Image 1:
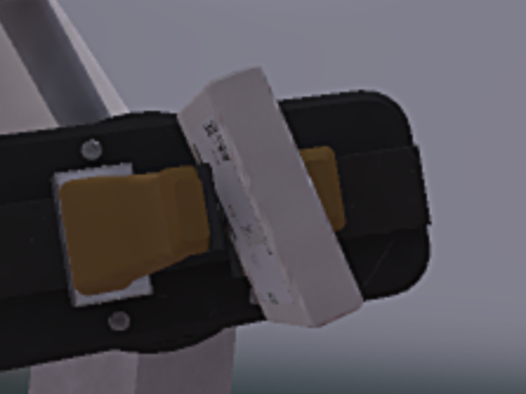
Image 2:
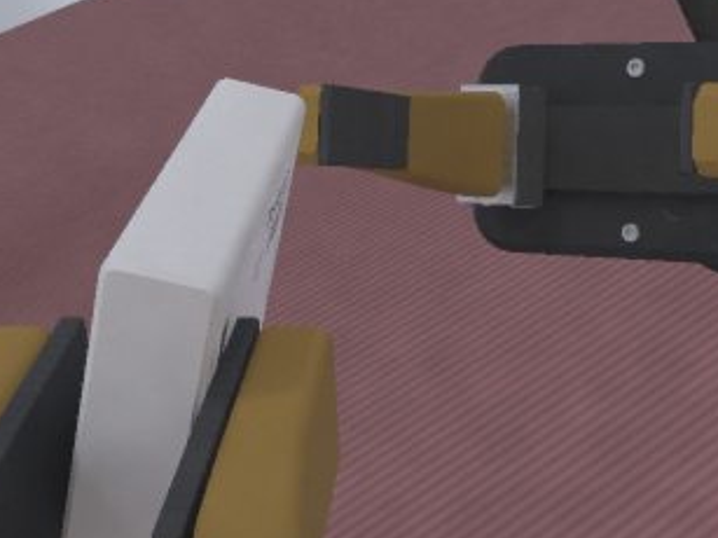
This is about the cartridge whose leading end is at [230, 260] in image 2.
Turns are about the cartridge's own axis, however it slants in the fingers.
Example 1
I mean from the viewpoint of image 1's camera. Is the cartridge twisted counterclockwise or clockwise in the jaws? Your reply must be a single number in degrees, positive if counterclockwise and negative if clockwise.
14
